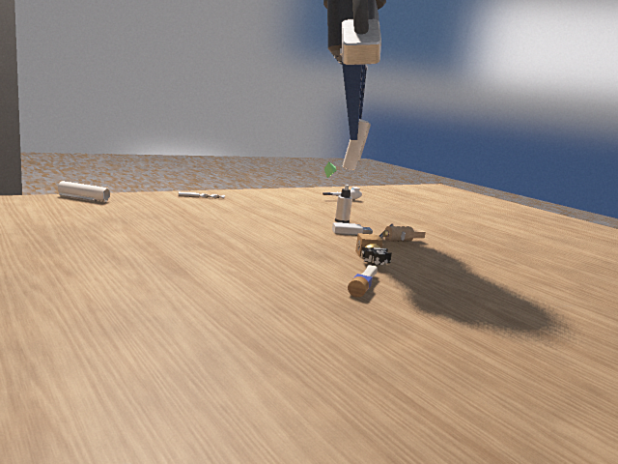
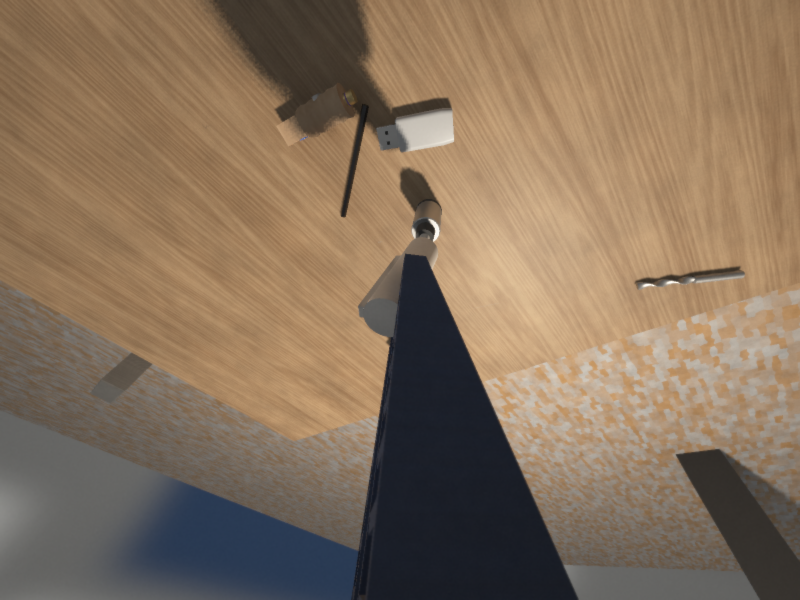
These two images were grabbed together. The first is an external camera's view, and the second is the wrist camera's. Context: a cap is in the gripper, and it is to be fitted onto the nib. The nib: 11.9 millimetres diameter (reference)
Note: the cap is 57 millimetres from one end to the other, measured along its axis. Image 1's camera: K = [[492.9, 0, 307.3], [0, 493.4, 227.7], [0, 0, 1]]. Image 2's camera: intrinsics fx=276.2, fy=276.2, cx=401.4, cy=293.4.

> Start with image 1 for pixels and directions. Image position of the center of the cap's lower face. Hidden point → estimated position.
[348, 167]
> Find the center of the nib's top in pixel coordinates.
[346, 184]
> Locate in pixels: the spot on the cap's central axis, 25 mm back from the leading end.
[354, 147]
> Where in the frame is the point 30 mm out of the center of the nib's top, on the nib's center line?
[350, 159]
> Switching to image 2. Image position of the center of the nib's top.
[423, 242]
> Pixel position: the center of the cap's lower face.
[422, 252]
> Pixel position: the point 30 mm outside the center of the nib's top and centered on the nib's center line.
[418, 272]
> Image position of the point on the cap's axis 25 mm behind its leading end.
[409, 274]
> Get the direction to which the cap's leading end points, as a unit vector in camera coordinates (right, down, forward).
[0.28, -0.51, 0.81]
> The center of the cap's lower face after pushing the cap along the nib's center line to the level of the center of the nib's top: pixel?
[425, 232]
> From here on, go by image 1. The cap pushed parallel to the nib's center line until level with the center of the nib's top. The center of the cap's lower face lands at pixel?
[346, 185]
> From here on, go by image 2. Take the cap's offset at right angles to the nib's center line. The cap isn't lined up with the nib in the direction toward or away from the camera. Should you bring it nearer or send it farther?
Farther
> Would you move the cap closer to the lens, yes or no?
No
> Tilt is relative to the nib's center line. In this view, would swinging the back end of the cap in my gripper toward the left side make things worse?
Yes
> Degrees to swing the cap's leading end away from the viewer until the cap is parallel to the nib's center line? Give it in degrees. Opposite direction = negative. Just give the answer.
-6
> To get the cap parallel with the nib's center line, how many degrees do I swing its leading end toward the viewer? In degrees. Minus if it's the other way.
6
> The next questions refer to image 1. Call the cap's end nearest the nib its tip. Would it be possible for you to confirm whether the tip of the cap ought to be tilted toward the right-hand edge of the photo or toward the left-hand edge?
It ought to be tilted toward the right-hand edge.
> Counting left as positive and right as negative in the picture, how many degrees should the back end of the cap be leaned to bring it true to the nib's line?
9°
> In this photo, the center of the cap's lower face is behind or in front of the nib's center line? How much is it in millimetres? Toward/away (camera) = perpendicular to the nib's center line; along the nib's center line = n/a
6.4 mm in front
